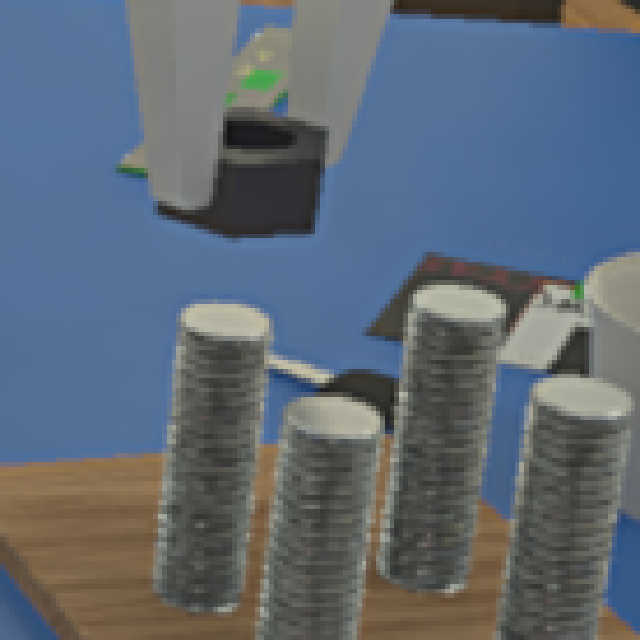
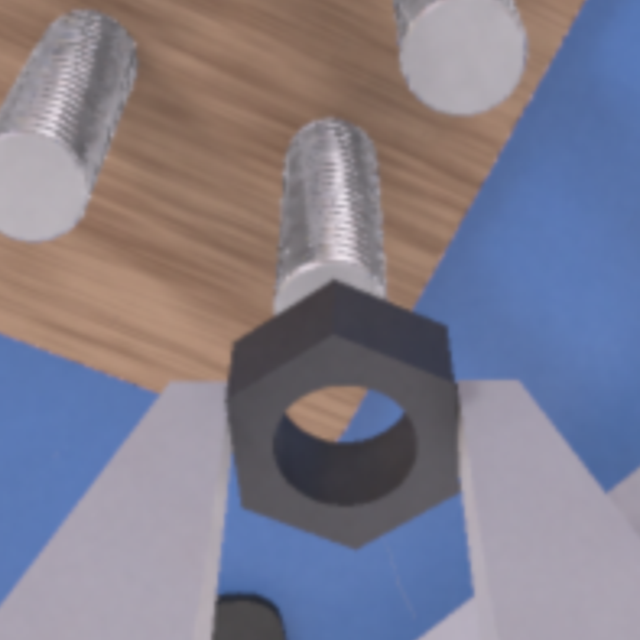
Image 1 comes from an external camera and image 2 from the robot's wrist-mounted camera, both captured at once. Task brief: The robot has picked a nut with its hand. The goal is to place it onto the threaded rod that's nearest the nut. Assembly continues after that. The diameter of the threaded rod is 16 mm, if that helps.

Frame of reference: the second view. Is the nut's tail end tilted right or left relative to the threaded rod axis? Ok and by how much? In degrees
0°

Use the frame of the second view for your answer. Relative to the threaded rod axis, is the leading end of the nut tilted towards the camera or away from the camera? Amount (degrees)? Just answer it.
0°
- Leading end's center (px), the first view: (237, 210)
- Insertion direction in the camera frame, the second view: [0.00, -0.52, 0.85]
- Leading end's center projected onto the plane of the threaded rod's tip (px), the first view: (225, 324)
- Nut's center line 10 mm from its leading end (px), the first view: (244, 154)

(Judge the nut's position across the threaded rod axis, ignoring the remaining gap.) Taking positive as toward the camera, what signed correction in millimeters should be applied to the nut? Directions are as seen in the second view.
-1.4 mm

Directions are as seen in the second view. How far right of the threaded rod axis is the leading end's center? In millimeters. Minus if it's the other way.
1.8

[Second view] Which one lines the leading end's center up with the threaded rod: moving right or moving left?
Left
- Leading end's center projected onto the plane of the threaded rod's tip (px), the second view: (343, 303)
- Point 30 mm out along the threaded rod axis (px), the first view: (243, 156)
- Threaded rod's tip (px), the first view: (226, 319)
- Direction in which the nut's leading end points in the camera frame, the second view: [0.00, -0.52, 0.85]
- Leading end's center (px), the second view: (345, 385)
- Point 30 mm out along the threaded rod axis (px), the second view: (330, 435)
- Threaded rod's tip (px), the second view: (330, 312)
